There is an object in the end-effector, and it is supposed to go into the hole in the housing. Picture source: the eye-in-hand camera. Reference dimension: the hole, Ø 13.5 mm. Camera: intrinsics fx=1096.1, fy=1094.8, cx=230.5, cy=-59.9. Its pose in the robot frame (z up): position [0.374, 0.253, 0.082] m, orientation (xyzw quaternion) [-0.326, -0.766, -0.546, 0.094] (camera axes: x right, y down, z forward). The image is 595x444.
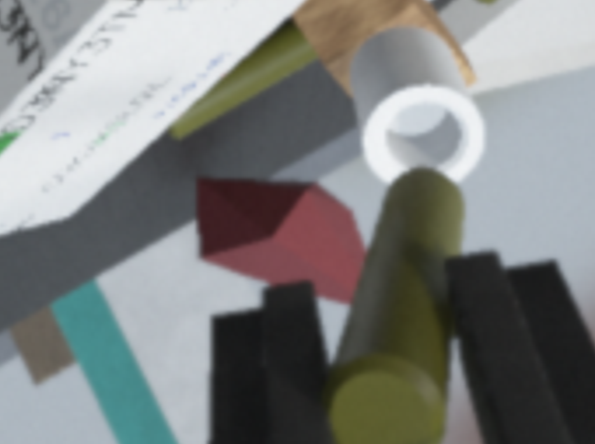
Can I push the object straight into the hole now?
Not yet. Swing the object's rear end 9 degrees to the right and 17 degrees away from the viewer, pivoting on its tip. Shift the object 3.0 mm to the right and 6.1 mm away from the viewer. Then slide it straight in.

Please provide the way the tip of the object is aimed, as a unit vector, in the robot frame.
[-0.03, 0.94, -0.33]

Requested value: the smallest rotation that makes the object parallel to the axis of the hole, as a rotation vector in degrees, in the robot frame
[-19, -1, -2]
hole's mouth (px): (424, 139)
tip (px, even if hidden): (424, 203)
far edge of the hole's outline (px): (434, 171)
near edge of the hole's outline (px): (413, 107)
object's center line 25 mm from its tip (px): (411, 267)
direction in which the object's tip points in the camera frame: [0.24, -0.10, 0.97]
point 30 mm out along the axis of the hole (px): (458, 242)
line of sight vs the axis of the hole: 31 degrees
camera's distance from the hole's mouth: 19.6 cm
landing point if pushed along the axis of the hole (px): (398, 115)
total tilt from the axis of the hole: 19 degrees
